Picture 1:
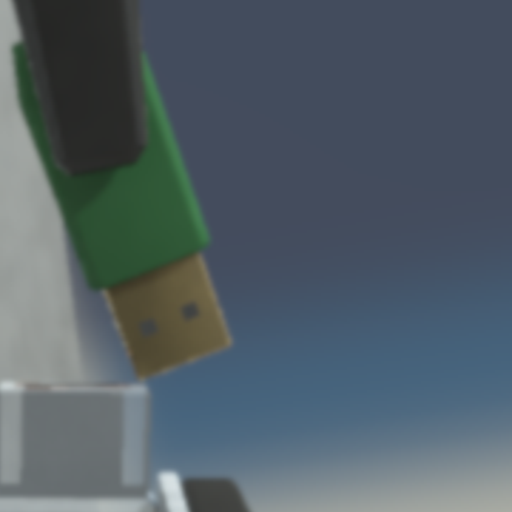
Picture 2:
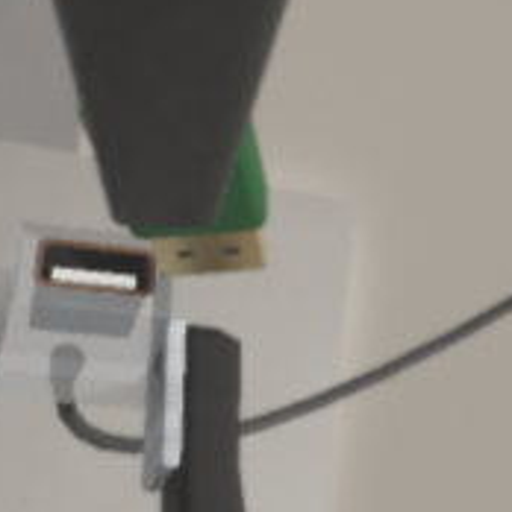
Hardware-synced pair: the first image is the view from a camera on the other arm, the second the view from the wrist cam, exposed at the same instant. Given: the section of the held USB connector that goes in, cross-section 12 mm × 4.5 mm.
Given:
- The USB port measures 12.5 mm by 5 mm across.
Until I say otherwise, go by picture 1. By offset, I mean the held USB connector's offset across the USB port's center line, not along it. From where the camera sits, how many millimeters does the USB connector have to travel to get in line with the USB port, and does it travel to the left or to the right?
13 mm, to the left
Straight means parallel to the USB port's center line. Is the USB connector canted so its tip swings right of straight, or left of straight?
Right
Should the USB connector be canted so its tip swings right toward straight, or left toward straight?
Left
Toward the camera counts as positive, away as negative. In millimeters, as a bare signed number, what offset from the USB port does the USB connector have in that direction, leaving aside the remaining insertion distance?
-2
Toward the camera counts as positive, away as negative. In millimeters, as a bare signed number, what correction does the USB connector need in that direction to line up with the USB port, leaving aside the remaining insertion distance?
2
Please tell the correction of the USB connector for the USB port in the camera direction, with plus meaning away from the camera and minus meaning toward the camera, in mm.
-2 mm
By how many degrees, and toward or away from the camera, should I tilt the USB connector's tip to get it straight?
6 degrees, toward the camera.
